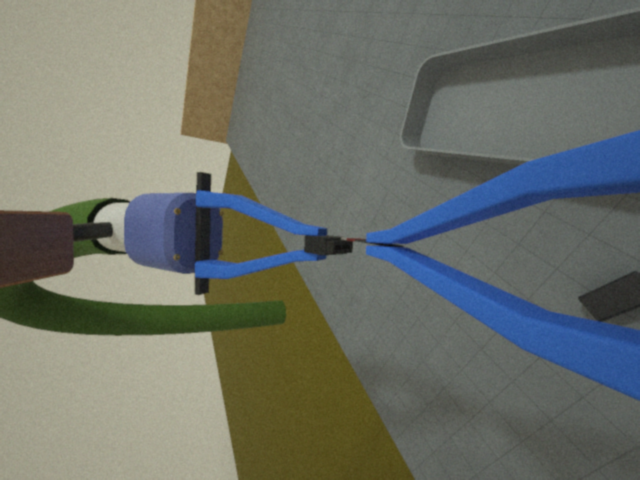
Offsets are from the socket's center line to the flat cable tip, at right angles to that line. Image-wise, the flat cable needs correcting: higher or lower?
Lower
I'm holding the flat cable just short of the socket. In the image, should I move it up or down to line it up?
down
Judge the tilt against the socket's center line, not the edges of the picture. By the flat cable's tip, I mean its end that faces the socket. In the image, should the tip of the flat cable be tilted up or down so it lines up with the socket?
down
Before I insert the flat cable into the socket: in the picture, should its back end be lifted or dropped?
Lifted
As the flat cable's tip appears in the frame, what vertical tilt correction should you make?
Tip tilted down
